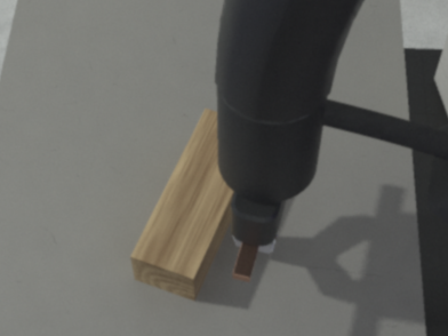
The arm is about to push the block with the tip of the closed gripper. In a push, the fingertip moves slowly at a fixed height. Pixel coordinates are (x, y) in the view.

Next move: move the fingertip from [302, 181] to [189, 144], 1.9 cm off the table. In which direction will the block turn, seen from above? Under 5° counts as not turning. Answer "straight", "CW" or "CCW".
CCW
